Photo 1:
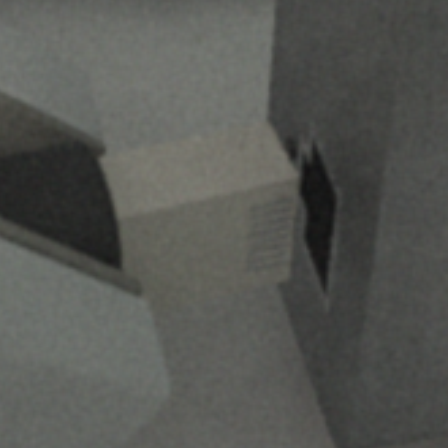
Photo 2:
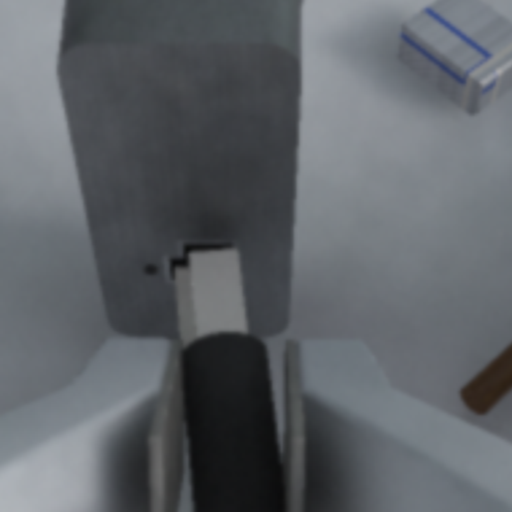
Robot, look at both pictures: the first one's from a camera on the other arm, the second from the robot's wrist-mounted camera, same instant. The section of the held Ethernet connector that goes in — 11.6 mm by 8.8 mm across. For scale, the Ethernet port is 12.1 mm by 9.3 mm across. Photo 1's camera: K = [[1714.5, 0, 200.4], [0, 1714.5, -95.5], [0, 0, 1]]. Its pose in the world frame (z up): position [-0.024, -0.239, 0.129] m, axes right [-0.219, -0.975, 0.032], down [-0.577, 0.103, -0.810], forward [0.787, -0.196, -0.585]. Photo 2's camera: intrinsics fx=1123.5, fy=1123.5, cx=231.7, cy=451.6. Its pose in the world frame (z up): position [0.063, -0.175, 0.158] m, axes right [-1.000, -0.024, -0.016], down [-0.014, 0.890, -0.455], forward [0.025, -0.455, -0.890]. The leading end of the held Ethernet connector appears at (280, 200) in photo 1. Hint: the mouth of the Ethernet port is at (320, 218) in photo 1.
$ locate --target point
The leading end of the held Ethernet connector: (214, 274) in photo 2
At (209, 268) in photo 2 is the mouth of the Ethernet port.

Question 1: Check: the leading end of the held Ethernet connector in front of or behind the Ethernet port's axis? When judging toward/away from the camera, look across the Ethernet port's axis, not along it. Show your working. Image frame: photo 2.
Photo 2: leading end at (214, 274), Ethernet port at (209, 268)
Photo 1: leading end at (280, 200), Ethernet port at (320, 218)
Let g be the gap along the axis, d the offset away from photo 2's camera, and s the offset to the right in photo 2
s ≈ 0.7 mm
In photo 2 it looks 0.8 mm out along the axis: 0.81 g + 0.59 d = 0.8
In photo 1 it looks -1.9 mm across the axis (down is positive): 0.63 d + 0.77 s = -1.9
Solving: g = 3.8 mm, d = -3.9 mm
Answer: in front
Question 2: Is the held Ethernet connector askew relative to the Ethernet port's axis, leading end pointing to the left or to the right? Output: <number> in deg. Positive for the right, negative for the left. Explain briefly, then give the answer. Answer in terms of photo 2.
Leading end at (214, 274)
30 mm back along its center line: (234, 465)
If it were straight, that would be at (208, 466)
The difference has a component of 25.7 px to the right
At about 7.79 px/mm, that's 25.7 / 7.79 = 3.3 mm
Its rear end leans asin(3.3 / 30) = 6° that way, so its leading end points to the left
Answer: -6
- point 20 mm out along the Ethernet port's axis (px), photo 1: (80, 254)
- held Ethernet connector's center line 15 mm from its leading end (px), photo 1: (101, 242)
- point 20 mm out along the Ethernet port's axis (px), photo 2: (205, 388)
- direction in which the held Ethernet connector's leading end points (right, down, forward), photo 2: [-0.09, -0.89, 0.45]
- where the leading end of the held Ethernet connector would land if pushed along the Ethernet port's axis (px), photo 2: (215, 252)
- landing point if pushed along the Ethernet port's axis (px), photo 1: (326, 193)
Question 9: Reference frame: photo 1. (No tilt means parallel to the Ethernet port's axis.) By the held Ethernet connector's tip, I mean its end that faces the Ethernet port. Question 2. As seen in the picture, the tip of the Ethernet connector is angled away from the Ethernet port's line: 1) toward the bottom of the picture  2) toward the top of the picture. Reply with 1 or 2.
2
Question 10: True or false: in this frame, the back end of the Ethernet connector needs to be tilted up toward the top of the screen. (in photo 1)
True
